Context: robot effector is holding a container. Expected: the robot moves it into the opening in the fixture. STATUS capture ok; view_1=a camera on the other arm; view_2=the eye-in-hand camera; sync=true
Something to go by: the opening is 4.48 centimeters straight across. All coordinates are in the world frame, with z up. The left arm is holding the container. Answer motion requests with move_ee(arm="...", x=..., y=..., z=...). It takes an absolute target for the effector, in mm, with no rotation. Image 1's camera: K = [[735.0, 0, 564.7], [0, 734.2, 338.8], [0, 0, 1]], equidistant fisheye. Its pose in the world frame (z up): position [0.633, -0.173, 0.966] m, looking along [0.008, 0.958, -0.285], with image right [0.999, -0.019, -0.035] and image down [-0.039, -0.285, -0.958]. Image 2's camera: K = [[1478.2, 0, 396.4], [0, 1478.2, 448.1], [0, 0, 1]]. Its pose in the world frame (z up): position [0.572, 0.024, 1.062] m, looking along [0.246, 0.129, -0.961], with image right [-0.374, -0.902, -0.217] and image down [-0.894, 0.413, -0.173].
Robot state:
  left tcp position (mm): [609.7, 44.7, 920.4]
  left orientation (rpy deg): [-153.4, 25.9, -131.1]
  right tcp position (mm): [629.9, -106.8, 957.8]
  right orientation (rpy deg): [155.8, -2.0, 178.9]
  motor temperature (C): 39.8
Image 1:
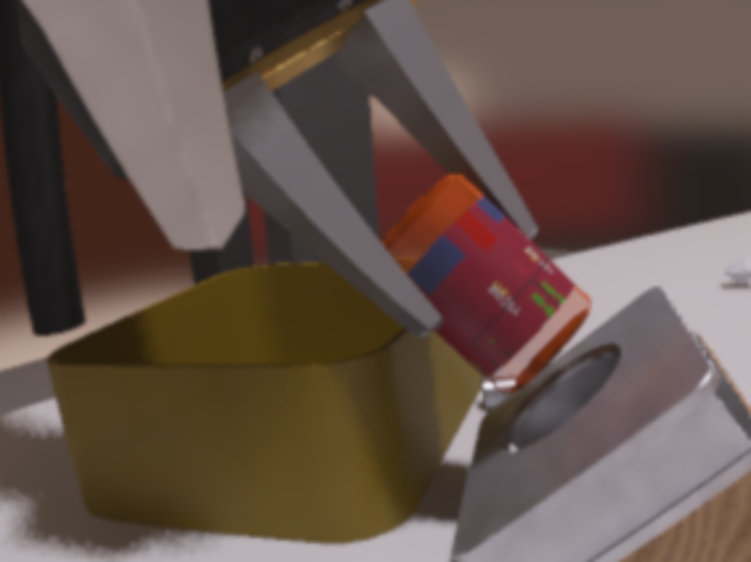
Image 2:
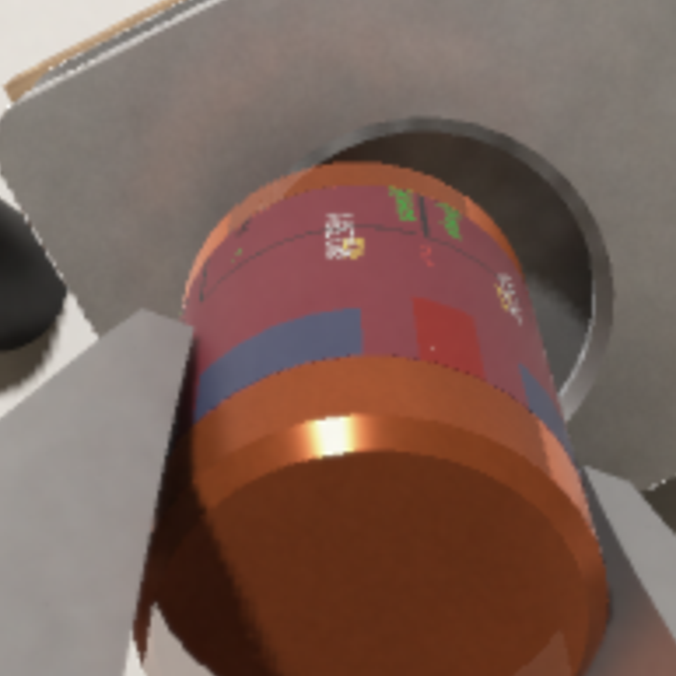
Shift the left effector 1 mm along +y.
move_ee(arm="left", x=609.7, y=45.7, z=920.4)
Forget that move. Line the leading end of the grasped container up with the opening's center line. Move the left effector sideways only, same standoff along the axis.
move_ee(arm="left", x=604.6, y=38.5, z=916.6)
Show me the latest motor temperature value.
39.8 C
